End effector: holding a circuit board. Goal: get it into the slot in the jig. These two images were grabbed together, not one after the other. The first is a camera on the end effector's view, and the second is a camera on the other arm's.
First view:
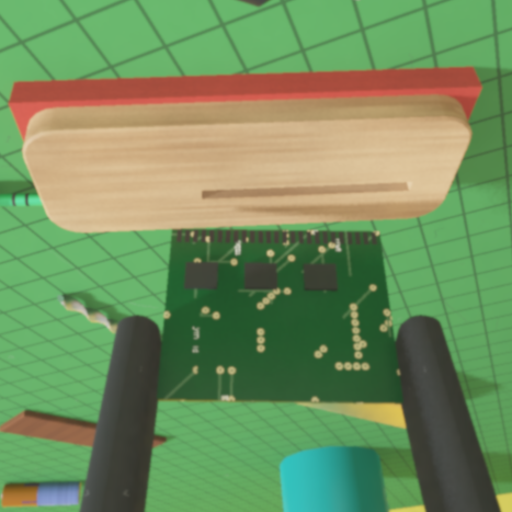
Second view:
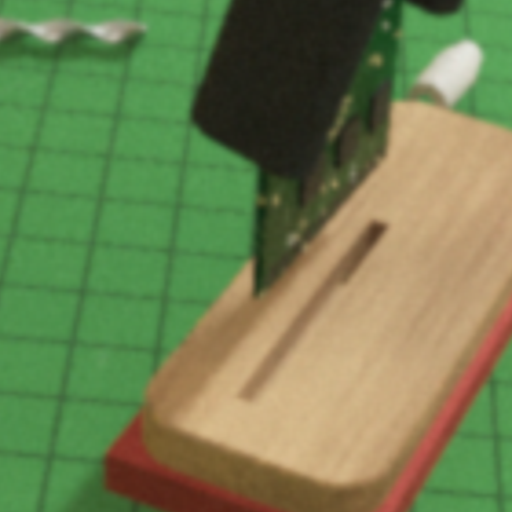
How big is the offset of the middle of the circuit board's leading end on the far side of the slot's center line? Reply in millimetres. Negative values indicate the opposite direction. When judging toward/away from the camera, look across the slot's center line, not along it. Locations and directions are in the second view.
9.5
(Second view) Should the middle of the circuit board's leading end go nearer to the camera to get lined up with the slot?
Yes
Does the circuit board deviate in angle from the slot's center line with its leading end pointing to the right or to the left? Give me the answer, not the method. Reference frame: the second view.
Right
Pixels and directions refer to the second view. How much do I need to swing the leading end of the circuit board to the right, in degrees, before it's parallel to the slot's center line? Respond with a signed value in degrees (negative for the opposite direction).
-2
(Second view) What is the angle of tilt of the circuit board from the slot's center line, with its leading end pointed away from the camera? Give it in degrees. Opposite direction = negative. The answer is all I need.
-5
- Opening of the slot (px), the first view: (307, 190)
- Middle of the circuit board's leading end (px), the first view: (275, 231)
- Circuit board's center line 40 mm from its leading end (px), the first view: (279, 392)
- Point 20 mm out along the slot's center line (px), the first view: (317, 257)
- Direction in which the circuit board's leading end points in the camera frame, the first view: [0.01, -0.82, 0.57]
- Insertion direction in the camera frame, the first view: [-0.06, -0.78, 0.62]
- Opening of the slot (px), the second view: (317, 305)
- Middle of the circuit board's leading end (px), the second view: (323, 223)
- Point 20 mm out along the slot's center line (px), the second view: (331, 202)
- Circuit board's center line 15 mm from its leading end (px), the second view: (330, 139)
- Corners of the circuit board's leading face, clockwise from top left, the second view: (377, 156), (386, 158), (262, 298), (253, 295)
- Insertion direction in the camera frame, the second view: [-0.12, 0.77, 0.63]
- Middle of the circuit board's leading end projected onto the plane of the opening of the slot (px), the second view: (317, 270)
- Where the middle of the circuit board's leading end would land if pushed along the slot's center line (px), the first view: (272, 201)
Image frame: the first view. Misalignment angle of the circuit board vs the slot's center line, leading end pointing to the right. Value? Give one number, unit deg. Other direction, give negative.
4
